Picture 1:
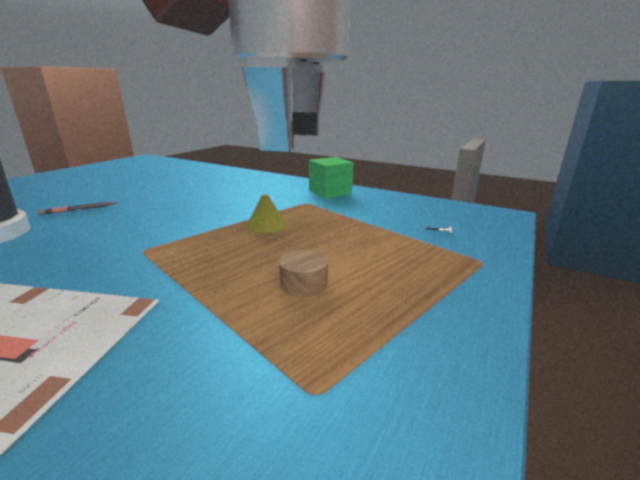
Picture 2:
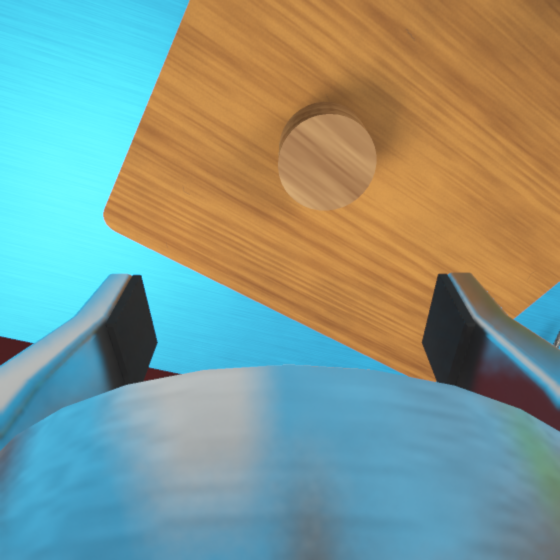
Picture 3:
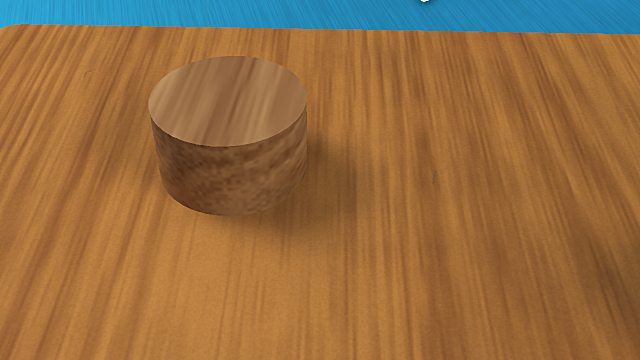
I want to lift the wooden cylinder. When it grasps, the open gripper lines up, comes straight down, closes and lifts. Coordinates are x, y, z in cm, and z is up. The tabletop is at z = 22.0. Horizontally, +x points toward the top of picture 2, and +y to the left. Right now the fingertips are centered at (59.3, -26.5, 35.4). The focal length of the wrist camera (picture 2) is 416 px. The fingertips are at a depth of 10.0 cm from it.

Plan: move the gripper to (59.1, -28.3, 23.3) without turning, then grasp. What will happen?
It's held firmly, and lifts cleanly.
